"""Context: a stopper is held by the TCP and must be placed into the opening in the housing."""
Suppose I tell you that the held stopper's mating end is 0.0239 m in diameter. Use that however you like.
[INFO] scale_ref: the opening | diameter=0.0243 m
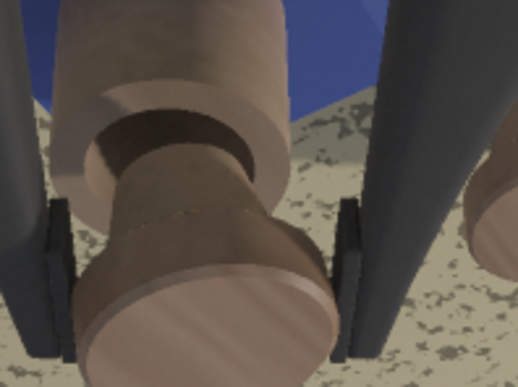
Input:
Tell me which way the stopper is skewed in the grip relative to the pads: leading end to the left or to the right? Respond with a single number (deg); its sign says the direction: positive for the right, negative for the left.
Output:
-9
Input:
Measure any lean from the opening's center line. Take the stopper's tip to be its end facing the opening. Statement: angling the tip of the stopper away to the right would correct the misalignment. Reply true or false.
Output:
true
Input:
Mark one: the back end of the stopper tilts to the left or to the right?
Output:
right
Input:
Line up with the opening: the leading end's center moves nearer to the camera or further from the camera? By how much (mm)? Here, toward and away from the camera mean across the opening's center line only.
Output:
Further, 5.2 mm
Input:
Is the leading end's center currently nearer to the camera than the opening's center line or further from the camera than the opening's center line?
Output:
Nearer
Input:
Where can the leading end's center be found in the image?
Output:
[180, 191]
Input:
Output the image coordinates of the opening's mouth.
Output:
[169, 172]
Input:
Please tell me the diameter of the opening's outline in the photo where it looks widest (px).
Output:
171 px
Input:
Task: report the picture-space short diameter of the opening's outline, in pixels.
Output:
119 px
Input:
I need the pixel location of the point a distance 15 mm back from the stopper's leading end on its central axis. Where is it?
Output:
[196, 280]
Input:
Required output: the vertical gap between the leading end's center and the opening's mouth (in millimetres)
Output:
8.1 mm
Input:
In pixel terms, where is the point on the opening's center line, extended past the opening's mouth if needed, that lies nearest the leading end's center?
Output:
[169, 216]
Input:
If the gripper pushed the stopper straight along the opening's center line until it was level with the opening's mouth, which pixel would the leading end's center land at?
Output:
[180, 146]
